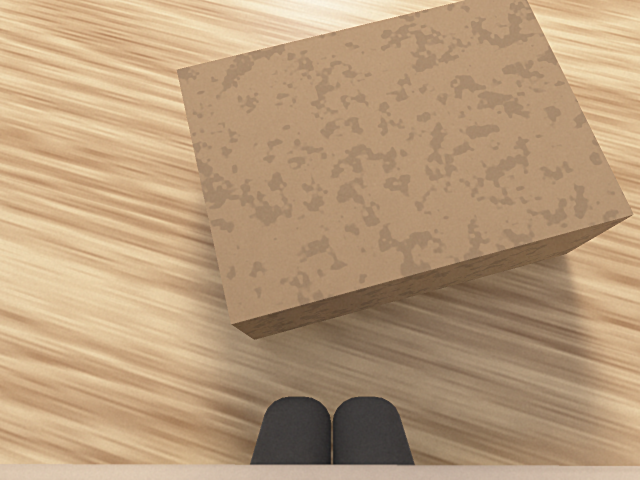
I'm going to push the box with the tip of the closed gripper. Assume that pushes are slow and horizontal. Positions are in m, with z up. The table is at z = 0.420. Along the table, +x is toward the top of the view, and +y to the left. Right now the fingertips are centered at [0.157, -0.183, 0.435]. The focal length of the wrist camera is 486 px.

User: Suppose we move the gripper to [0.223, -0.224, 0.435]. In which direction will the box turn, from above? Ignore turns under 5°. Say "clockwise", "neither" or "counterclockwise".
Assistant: counterclockwise

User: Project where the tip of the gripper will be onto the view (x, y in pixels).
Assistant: [500, 131]

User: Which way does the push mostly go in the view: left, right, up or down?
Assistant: up

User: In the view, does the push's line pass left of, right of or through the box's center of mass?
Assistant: Right of it
